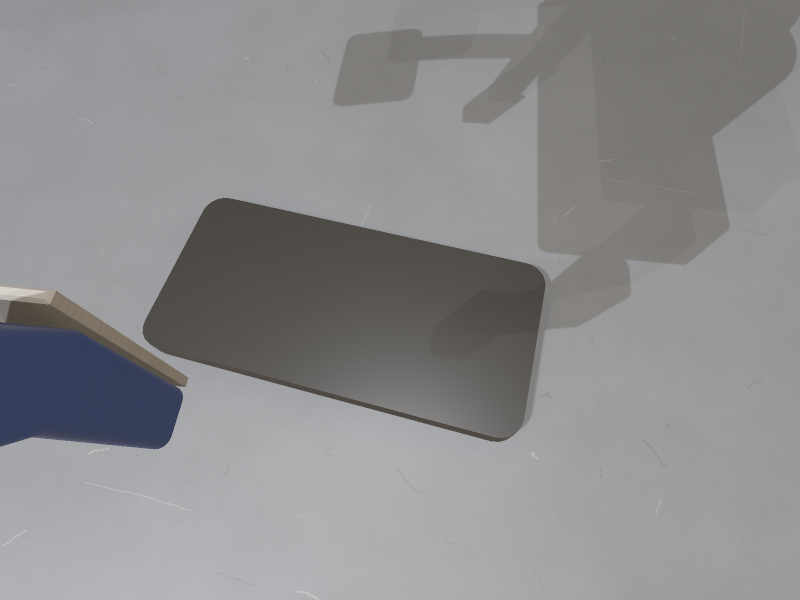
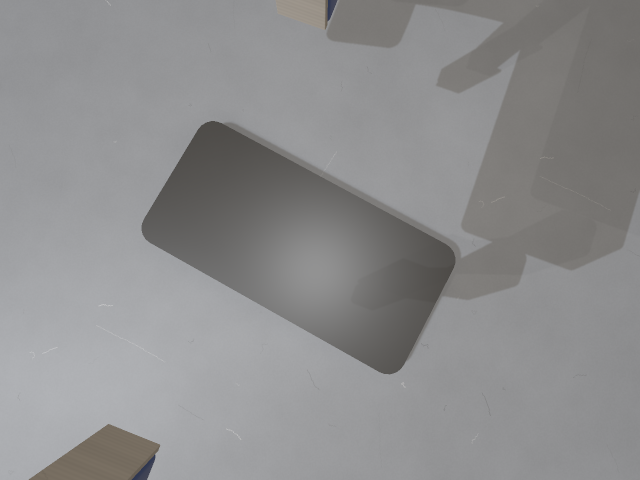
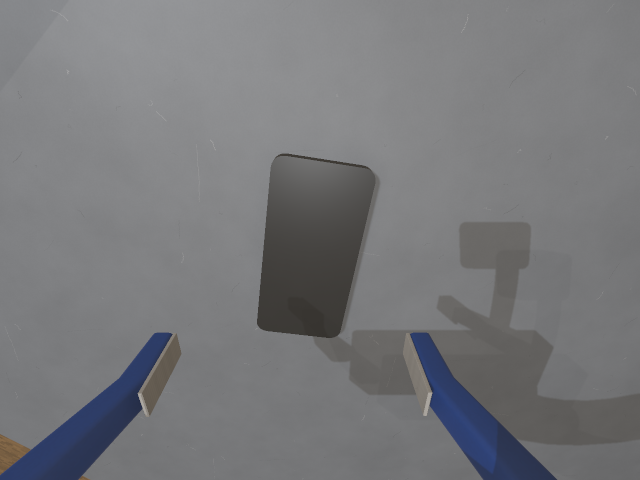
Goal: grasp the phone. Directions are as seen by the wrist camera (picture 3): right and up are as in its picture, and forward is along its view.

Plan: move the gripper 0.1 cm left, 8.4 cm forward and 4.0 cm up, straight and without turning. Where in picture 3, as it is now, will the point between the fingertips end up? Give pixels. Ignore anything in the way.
(301, 247)

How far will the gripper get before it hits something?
All the way

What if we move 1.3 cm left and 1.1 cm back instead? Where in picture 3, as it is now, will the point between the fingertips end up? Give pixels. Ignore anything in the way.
(256, 353)

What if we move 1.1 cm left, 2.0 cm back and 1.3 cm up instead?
(258, 326)

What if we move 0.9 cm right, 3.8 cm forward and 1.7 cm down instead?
(314, 351)

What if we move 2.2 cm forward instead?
(296, 328)

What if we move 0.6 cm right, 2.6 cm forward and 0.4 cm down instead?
(309, 333)

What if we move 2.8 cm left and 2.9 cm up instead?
(229, 277)

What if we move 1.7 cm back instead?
(288, 358)
